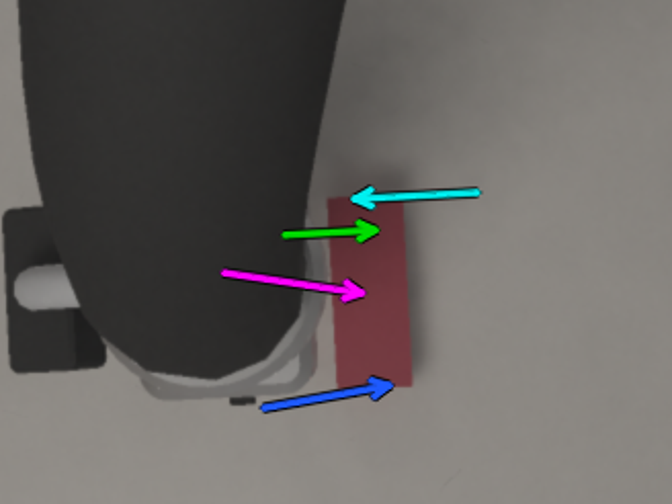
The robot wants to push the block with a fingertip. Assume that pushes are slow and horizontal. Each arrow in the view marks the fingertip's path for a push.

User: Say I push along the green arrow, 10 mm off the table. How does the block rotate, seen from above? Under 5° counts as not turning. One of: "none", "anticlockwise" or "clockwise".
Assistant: clockwise
